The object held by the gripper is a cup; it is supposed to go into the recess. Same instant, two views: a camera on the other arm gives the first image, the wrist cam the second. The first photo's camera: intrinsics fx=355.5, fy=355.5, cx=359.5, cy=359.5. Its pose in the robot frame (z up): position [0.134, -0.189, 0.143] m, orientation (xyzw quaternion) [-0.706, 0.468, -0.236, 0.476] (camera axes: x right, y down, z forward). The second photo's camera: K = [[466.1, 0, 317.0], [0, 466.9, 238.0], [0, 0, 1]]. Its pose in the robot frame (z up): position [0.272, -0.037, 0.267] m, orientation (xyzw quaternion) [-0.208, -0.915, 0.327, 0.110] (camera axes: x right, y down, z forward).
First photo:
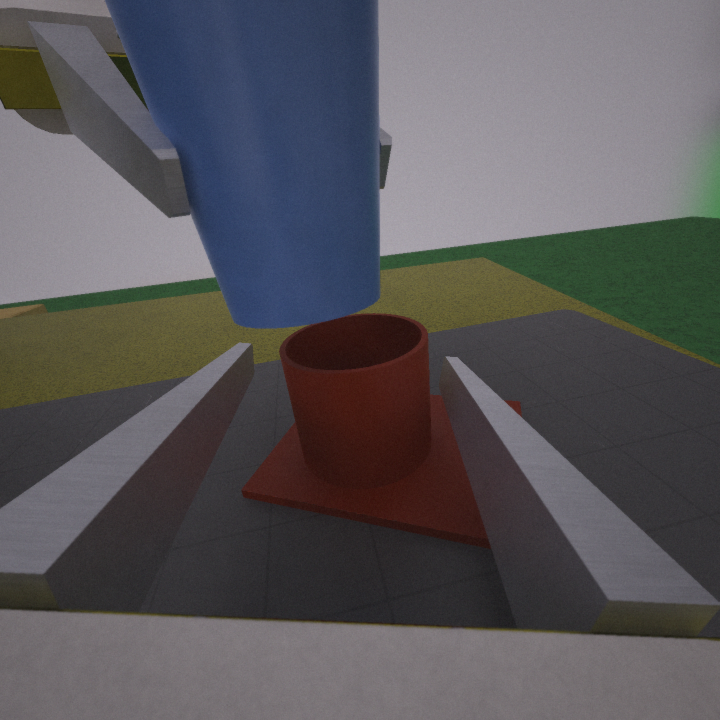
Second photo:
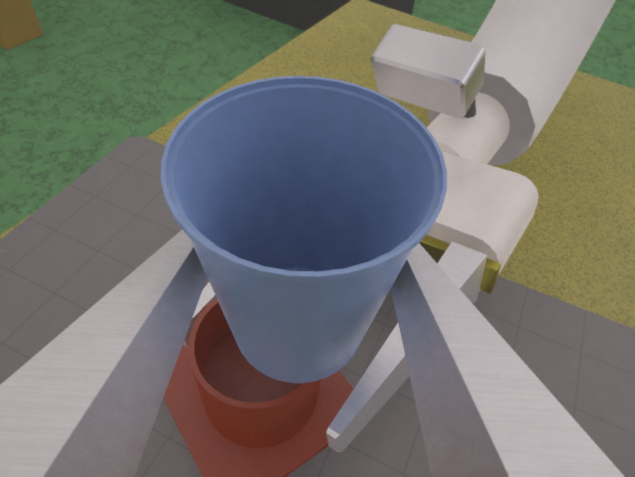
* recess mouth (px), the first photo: (353, 338)
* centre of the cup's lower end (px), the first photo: (307, 303)
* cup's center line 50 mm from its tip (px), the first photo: (274, 130)
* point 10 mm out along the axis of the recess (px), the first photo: (349, 313)
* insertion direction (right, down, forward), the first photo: [0.11, 0.89, 0.43]
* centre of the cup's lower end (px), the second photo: (298, 320)
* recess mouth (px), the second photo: (258, 340)
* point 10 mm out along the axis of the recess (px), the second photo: (257, 328)
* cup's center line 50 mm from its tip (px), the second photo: (302, 240)
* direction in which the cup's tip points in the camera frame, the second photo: [-0.05, 0.61, 0.79]
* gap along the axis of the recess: 17.9 mm
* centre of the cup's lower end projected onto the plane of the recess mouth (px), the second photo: (297, 342)
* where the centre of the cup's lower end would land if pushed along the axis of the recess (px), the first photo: (316, 351)

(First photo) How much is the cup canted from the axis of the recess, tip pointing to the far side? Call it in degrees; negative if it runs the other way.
-2

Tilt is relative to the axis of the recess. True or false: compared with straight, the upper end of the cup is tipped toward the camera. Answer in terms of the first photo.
False

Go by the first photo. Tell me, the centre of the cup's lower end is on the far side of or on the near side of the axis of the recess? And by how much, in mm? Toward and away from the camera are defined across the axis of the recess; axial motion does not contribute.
near side, 7.5 mm

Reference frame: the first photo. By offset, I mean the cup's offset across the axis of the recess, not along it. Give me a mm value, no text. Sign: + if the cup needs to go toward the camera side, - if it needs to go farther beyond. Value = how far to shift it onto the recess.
-7.5

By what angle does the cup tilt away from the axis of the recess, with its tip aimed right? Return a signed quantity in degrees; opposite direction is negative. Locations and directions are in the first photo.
1

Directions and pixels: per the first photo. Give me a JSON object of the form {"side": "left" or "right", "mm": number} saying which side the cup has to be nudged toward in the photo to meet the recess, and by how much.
{"side": "right", "mm": 14.1}

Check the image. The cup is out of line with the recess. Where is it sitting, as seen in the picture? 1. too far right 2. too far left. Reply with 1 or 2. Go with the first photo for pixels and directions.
2
